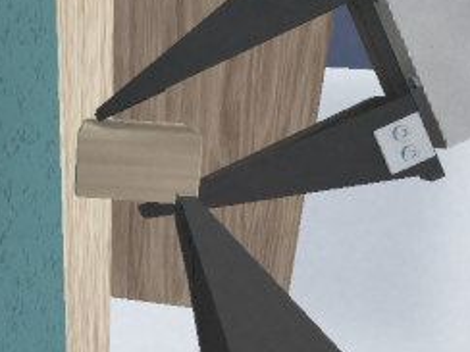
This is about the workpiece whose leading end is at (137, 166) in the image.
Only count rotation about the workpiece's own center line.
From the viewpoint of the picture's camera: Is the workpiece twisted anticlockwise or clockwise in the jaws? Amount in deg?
28.7° clockwise
